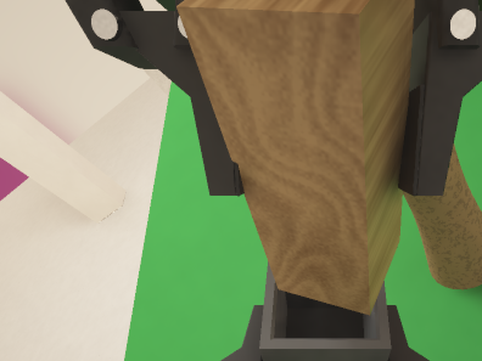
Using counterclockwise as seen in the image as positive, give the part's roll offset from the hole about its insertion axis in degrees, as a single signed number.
-22.4
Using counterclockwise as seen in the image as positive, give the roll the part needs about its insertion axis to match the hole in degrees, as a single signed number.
22.4
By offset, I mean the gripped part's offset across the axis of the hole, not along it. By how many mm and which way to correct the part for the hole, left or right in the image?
4.5 mm left
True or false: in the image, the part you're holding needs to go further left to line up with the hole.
True
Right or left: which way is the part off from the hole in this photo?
It's off to the right.
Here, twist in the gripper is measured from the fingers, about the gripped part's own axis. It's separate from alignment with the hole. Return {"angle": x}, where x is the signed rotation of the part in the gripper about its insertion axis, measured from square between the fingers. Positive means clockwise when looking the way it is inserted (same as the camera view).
{"angle": 22.4}
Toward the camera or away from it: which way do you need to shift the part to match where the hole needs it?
Toward
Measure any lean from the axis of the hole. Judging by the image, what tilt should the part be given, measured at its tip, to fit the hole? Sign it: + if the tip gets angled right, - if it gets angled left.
-6.6°
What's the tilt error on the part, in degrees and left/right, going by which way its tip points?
6.6° right
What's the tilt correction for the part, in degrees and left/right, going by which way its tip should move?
6.6° left
